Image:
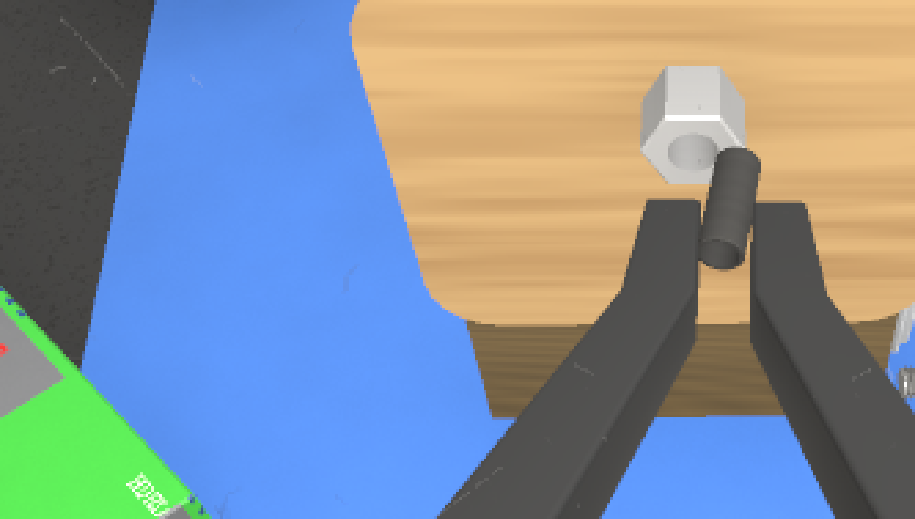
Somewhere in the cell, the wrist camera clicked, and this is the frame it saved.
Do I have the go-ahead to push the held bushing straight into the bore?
Not yet. Tilt the held bushing's rear end 10° right, pivoting on its leading end. Shift the held bushing 0.0062 m left and 0.0011 m farther from the camera. Then push it straight in.

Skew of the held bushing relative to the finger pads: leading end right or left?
right
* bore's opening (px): [693, 152]
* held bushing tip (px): [738, 163]
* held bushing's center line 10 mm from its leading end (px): [727, 218]
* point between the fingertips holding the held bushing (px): [725, 229]
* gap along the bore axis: 0.0036 m
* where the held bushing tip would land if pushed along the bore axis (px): [737, 145]
